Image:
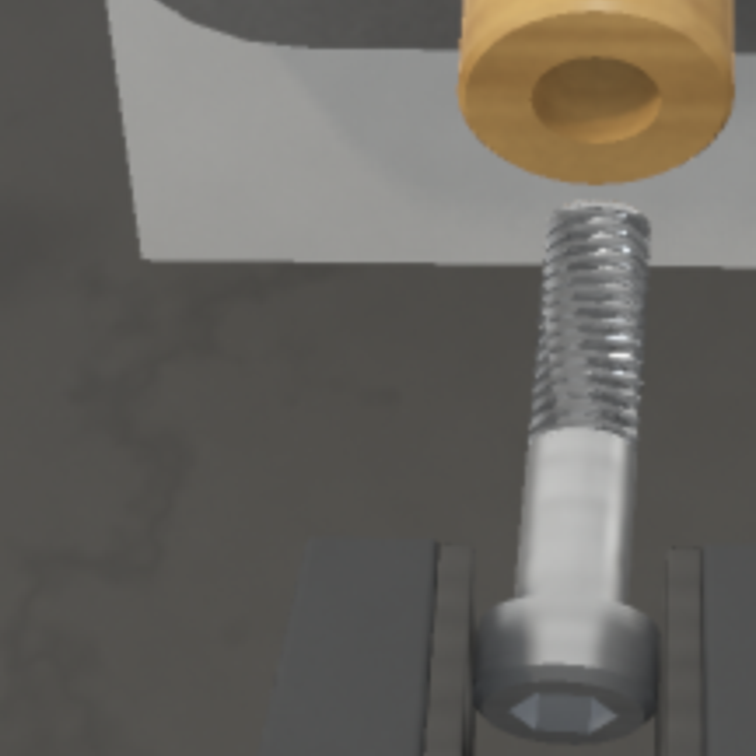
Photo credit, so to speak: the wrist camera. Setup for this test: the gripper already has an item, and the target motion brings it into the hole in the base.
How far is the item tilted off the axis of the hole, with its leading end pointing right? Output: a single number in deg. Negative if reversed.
2.4

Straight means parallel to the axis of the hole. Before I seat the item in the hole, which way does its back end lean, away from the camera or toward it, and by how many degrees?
Away from the camera, by 8.7 degrees.

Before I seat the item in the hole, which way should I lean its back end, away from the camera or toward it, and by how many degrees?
Toward the camera, by 8.7 degrees.
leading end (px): [599, 224]
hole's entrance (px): [596, 100]
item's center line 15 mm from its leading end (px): [576, 535]
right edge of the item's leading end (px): [651, 227]
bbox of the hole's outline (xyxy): [531, 57, 660, 142]

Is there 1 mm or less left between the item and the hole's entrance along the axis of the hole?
no
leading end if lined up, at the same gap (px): [592, 226]
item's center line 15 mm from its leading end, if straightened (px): [591, 509]
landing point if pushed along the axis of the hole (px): [602, 98]
